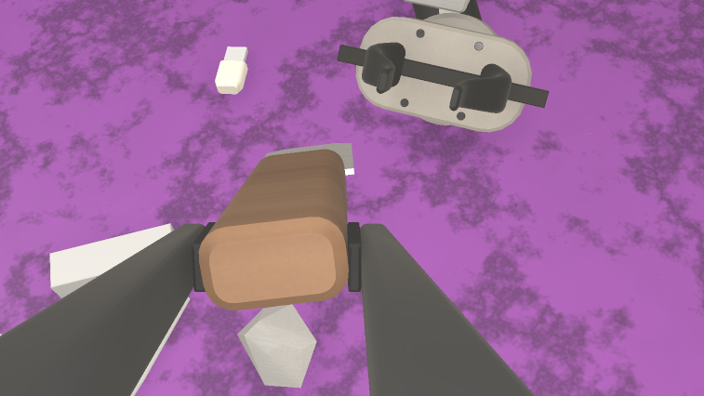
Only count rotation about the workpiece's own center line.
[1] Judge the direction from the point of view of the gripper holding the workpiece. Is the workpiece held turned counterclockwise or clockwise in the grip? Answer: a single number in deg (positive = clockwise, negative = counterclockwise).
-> -7

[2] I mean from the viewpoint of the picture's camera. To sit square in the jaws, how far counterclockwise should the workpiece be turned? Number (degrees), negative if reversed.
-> -7

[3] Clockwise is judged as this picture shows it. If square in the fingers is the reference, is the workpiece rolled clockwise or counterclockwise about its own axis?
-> counterclockwise

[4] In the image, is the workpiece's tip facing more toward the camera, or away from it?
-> away

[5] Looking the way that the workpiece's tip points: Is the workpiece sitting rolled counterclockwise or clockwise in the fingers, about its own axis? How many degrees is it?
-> counterclockwise, 7°
